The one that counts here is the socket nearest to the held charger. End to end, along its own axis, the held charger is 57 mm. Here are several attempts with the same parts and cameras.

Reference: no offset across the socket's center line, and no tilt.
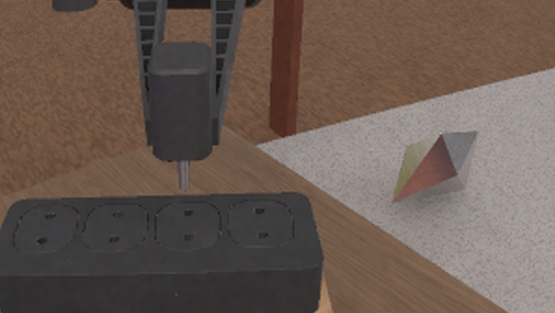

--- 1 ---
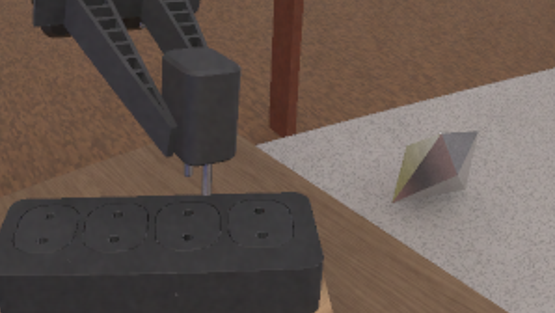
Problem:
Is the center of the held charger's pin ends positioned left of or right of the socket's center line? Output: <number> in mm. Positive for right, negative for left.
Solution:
5.1

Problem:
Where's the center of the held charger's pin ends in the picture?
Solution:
(196, 184)

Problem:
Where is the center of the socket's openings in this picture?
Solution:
(187, 224)

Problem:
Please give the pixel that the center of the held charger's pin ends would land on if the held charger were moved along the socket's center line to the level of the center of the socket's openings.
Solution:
(198, 228)

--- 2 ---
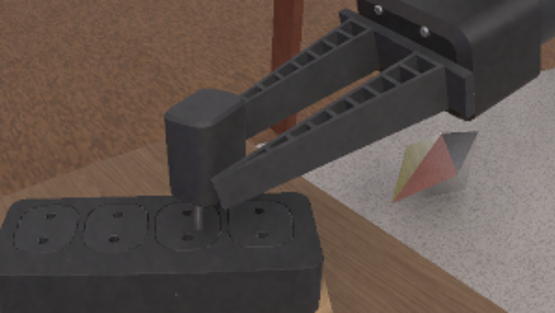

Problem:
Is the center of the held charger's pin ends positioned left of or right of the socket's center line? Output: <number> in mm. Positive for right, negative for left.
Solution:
10.9

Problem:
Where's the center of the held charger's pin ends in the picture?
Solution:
(211, 217)

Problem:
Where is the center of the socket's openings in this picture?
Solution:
(187, 224)

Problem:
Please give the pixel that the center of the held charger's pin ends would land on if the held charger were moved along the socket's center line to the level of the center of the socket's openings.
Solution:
(211, 223)

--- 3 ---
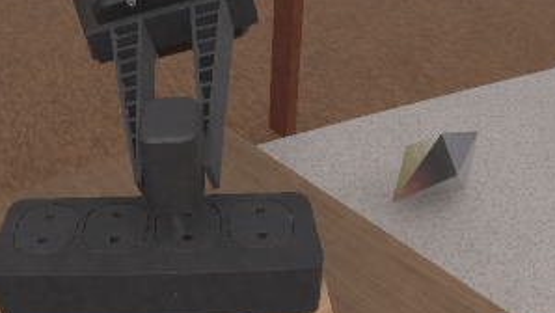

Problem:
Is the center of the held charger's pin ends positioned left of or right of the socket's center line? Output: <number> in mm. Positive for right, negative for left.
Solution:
-3.1

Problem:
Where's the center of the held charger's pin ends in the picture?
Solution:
(180, 221)

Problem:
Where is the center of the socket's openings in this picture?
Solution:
(187, 224)

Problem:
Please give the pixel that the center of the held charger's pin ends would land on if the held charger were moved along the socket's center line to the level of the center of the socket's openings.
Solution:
(181, 224)
